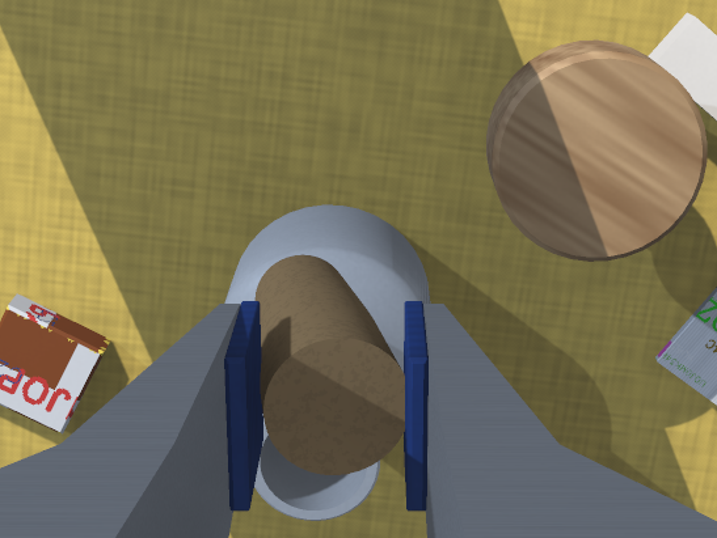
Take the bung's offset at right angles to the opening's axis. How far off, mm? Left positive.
4.7 mm
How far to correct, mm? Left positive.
-4.7 mm
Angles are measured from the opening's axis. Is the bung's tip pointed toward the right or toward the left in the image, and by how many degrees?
Toward the left, 9°
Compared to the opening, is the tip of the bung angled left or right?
Left.
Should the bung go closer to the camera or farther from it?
Farther
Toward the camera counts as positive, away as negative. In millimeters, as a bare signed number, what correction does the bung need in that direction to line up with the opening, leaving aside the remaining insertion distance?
-26.8
